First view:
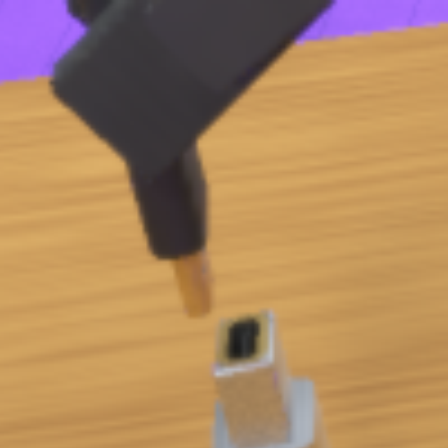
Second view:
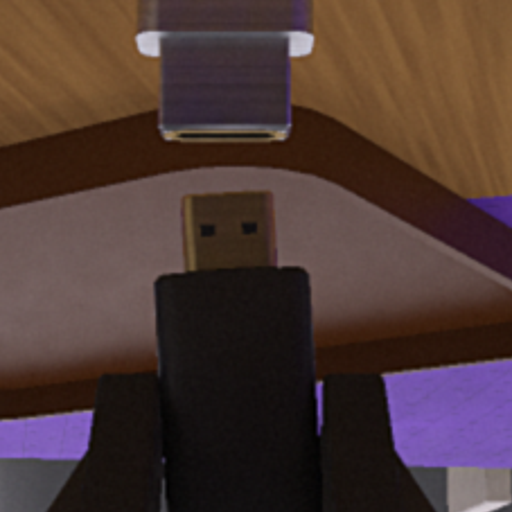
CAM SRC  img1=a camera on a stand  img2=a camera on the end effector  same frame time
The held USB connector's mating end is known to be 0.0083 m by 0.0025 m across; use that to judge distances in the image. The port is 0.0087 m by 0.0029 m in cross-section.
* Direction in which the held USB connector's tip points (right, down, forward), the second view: [-0.06, -1.00, 0.06]
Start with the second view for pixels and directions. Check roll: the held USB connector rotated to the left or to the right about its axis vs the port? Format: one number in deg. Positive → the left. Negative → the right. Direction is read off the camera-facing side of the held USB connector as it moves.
0
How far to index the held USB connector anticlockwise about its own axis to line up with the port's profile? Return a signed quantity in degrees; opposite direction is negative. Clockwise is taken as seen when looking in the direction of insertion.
0
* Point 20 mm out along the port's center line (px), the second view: [224, 364]
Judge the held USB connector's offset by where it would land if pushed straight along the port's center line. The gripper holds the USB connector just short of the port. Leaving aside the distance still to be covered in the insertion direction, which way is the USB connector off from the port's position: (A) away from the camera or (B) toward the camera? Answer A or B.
A
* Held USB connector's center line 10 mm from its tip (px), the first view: [172, 193]
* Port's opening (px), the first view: [243, 339]
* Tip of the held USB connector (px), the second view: [226, 193]
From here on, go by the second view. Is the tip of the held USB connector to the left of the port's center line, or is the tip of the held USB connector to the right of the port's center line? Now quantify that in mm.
0.1 mm right
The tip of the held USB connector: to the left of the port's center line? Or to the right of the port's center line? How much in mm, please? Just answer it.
0.1 mm right
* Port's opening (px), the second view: [225, 135]
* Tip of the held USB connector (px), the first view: [200, 297]
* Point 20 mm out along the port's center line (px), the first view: [187, 125]
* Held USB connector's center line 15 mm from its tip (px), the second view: [236, 362]
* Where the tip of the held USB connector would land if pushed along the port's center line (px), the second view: [226, 140]
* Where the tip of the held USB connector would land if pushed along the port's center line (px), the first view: [213, 346]
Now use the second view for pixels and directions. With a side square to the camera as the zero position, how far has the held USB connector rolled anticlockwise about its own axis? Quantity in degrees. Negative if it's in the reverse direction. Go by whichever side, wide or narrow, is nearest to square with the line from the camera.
0
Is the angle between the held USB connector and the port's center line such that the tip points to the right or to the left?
Left
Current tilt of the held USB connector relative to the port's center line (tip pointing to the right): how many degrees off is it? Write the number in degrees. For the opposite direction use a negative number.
-3
